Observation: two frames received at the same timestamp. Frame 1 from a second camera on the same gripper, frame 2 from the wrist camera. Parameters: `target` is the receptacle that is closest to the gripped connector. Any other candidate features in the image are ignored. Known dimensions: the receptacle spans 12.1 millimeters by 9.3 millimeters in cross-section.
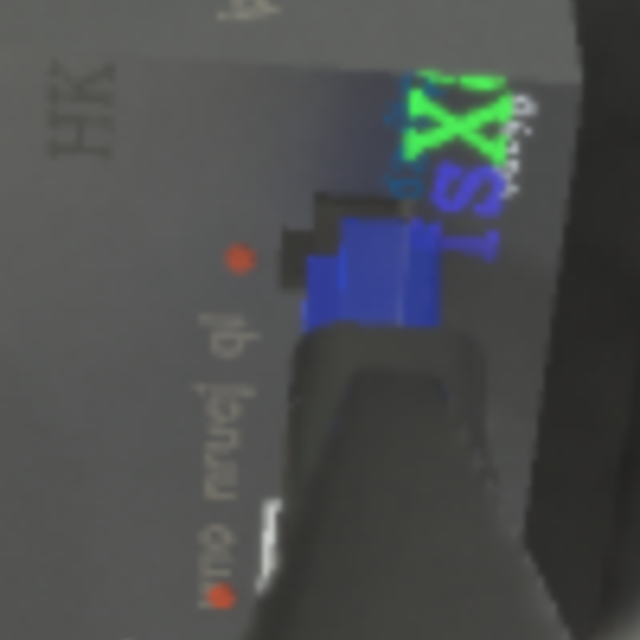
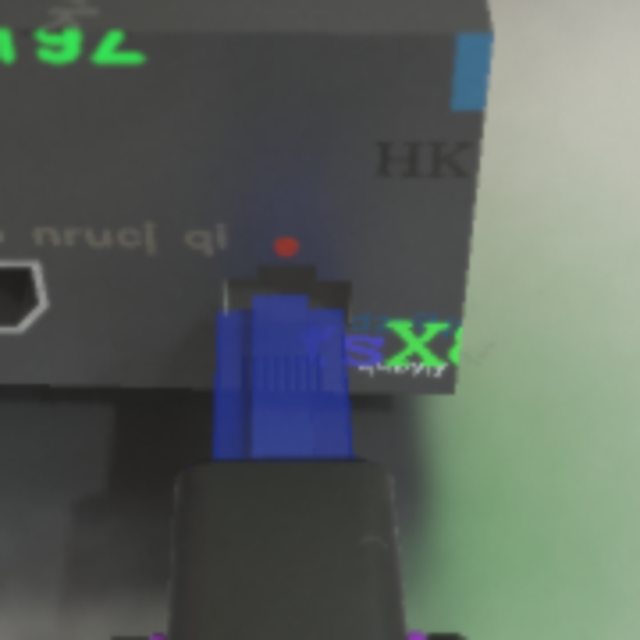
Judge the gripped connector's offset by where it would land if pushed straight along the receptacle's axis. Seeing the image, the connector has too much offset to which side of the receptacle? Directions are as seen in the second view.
The left

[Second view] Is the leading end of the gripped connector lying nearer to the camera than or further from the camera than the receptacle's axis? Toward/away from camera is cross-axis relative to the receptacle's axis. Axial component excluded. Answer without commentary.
Further

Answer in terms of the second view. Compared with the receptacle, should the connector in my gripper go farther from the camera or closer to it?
It should go closer to the camera.

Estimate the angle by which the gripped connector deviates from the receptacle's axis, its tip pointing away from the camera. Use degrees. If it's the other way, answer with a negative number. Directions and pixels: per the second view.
0

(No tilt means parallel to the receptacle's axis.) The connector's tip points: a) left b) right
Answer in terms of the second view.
a
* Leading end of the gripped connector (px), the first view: (383, 286)
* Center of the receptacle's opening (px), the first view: (358, 264)
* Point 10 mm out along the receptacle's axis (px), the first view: (356, 358)
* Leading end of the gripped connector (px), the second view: (280, 329)
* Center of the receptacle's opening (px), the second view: (287, 303)
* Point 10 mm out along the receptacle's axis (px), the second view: (285, 406)
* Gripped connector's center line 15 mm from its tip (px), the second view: (284, 495)
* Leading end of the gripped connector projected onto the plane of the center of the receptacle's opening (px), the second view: (281, 314)
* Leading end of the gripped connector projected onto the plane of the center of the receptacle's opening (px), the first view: (383, 273)
